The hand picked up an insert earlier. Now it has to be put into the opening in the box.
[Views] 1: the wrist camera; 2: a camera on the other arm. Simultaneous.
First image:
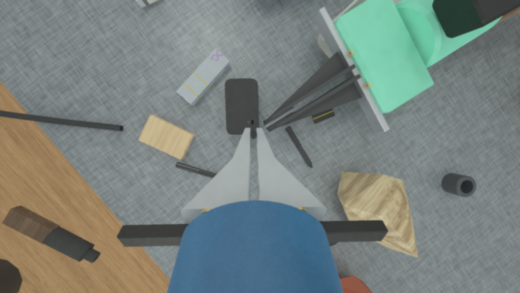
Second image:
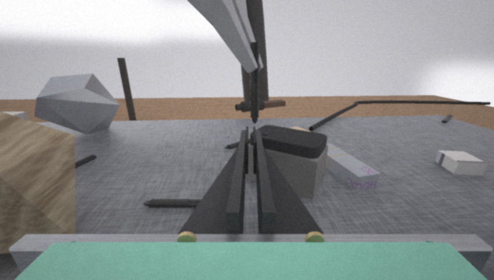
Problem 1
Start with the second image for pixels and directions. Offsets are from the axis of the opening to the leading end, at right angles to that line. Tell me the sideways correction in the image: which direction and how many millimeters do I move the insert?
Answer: Right, 7.6 mm
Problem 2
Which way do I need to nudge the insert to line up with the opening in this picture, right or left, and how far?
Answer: Right, 7.6 mm
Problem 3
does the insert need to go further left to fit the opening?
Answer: no
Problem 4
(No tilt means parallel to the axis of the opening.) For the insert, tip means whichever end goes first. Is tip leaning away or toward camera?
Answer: toward
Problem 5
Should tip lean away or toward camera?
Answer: away
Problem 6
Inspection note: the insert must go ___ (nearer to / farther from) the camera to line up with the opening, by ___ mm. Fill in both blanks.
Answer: Nearer to, 3.5 mm
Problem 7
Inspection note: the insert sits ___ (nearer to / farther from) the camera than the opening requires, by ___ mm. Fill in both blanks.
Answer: Farther from, 3.5 mm
